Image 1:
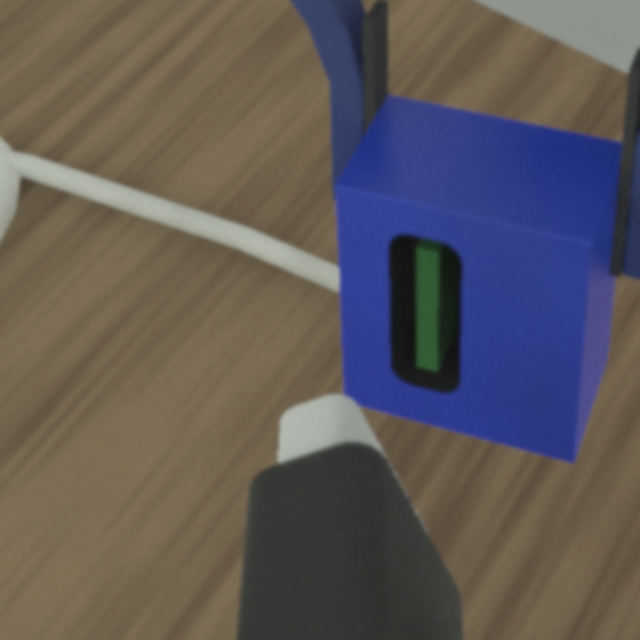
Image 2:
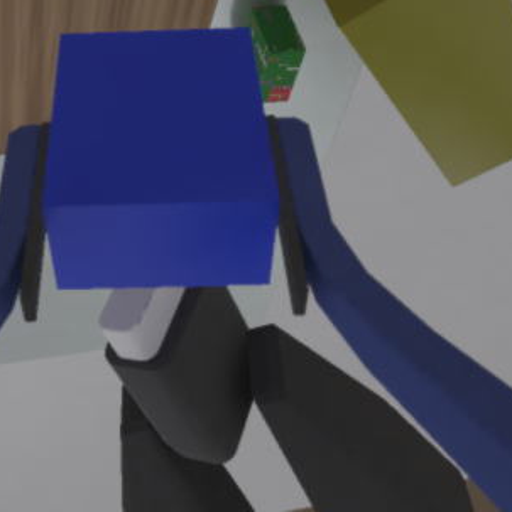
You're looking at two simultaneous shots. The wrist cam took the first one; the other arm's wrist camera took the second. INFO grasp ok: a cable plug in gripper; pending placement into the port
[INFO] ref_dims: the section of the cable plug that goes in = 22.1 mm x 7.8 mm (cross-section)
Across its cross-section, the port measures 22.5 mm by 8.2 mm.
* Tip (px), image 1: (356, 481)
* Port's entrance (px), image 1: (425, 316)
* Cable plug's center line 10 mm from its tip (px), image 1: (356, 560)
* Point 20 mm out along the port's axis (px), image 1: (359, 456)
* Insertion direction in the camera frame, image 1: [0.34, -0.52, 0.79]
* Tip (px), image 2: (140, 273)
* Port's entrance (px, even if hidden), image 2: (134, 197)
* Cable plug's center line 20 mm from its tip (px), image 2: (184, 346)
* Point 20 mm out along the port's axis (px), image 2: (139, 279)
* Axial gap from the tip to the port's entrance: 21.3 mm
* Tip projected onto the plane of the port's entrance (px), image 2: (134, 186)
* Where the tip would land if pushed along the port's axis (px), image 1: (426, 329)
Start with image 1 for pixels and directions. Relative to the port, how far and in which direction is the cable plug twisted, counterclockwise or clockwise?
It's twisted 23° counterclockwise.
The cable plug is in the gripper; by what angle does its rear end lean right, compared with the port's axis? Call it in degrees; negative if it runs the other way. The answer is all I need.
18
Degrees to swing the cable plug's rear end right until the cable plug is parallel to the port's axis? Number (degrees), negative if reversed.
-18
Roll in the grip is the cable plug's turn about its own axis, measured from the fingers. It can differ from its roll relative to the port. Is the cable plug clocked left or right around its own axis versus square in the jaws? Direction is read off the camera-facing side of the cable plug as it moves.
Left
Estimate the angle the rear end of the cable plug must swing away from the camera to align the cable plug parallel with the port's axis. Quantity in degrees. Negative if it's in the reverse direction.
13
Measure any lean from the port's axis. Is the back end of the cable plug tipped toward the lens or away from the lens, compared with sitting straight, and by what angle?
Toward the lens, 13°
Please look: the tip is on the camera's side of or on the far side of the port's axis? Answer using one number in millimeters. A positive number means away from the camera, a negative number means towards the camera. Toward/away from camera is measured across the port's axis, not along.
1.9
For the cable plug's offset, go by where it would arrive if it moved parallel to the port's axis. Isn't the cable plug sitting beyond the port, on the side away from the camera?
Yes
